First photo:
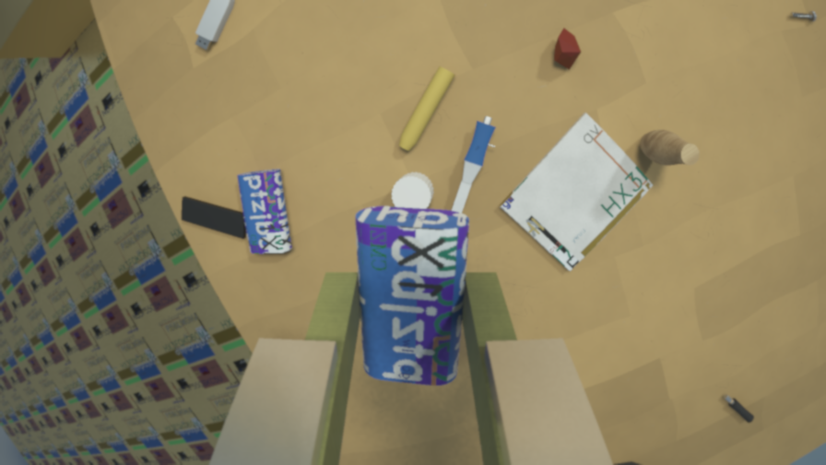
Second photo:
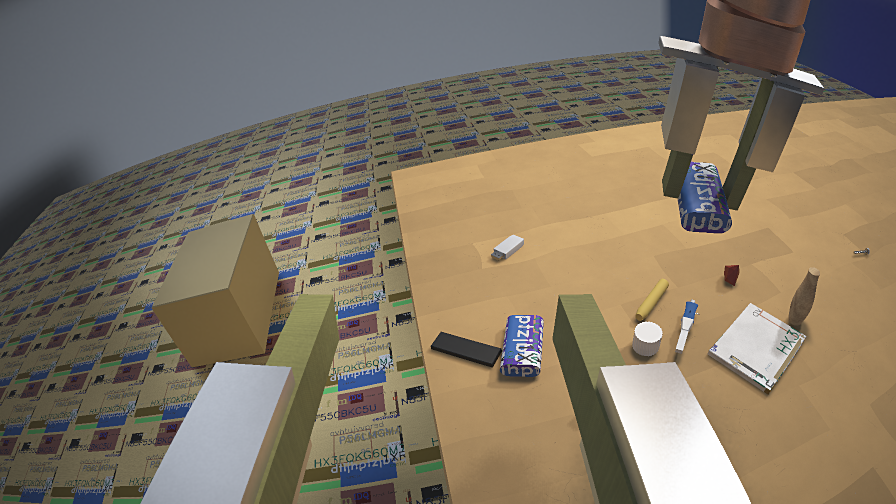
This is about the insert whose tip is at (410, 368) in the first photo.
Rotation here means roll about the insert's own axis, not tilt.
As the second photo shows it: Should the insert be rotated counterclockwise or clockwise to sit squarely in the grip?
Clockwise

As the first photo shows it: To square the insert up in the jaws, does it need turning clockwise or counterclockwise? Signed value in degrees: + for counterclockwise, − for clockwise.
8.8

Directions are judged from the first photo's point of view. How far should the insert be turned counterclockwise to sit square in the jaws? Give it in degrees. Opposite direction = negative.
8.8

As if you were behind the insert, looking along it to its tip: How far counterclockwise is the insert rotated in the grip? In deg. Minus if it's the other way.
-8.8
